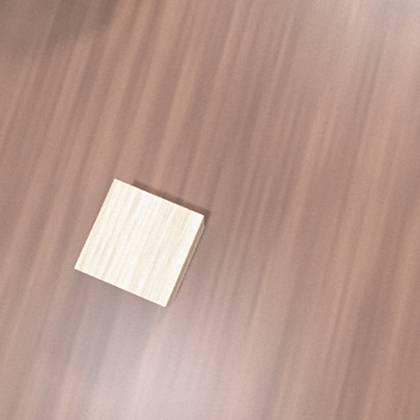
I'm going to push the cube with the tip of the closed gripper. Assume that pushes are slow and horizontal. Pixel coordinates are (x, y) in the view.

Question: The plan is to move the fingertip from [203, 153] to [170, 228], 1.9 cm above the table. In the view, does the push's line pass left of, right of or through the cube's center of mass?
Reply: Right of it

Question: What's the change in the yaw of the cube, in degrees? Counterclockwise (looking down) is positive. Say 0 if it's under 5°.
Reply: -20
